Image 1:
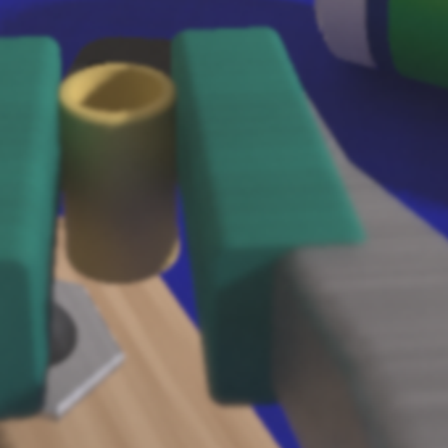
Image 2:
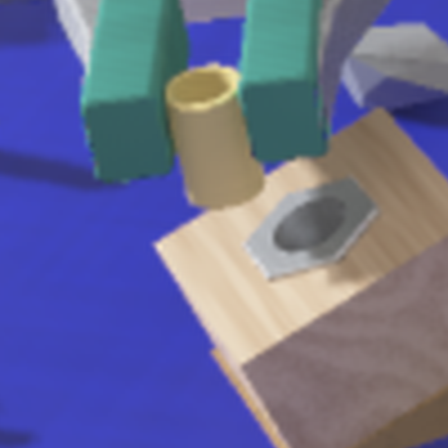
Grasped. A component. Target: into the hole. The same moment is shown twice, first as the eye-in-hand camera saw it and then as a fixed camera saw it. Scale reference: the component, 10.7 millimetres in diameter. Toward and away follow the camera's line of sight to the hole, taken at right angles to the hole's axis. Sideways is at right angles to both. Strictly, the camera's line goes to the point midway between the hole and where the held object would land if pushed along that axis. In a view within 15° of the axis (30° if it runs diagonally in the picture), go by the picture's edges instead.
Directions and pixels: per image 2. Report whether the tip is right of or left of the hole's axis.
Left

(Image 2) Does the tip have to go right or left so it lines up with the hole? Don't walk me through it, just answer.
Right
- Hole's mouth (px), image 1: [20, 328]
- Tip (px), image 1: [122, 246]
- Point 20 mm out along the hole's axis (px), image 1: [63, 141]
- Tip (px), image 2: [226, 187]
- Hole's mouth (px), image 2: [309, 224]
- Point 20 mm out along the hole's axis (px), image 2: [247, 115]
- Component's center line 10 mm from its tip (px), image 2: [212, 126]
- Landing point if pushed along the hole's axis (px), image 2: [258, 242]
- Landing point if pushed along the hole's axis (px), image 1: [99, 339]

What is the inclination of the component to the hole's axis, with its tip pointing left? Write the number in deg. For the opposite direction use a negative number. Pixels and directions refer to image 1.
-14

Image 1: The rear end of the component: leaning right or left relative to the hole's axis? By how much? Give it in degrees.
14 degrees left

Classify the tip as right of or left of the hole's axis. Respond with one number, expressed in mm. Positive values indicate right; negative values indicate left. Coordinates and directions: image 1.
7.5

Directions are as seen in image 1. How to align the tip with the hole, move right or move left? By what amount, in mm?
7.5 mm left

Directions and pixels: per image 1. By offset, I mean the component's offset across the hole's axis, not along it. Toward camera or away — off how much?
1.1 mm away from the camera.
